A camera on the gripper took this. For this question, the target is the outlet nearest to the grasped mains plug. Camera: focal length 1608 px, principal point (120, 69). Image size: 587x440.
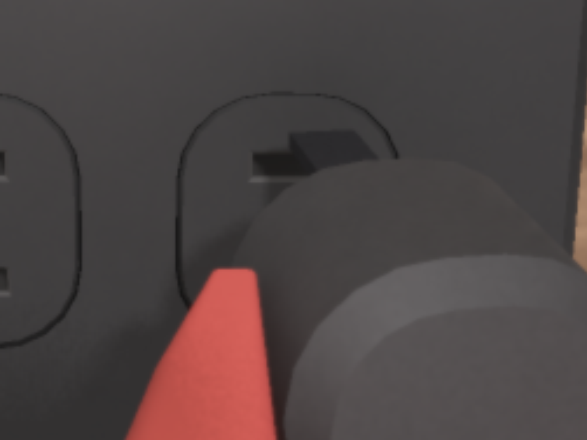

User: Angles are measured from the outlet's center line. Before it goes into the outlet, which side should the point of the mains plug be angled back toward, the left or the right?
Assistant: It should be angled back toward the right.
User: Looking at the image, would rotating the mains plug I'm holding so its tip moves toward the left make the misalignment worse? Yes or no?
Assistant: Yes
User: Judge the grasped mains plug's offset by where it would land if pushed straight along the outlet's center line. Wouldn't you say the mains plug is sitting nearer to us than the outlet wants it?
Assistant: Yes
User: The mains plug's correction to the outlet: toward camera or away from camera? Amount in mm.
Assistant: Away from camera, 4.9 mm.
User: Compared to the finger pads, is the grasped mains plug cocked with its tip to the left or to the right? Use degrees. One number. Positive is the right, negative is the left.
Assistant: -9
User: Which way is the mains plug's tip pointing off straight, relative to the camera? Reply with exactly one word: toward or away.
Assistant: toward
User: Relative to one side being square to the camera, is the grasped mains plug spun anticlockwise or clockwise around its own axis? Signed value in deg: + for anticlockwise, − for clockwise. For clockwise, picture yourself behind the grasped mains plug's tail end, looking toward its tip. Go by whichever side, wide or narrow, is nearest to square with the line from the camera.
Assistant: -35
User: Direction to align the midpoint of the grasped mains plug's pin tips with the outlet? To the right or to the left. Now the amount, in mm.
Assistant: Left, 3.5 mm
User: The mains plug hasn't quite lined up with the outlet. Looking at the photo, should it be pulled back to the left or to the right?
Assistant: It should be pulled back to the left.
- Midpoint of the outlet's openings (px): (287, 225)
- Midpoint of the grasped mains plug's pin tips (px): (317, 199)
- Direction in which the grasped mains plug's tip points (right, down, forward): [-0.14, -0.28, 0.95]
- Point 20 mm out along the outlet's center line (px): (306, 310)
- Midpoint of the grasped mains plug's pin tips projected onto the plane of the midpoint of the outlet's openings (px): (310, 173)
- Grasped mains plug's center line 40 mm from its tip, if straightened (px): (374, 400)
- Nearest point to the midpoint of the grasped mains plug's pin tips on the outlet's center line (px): (293, 253)
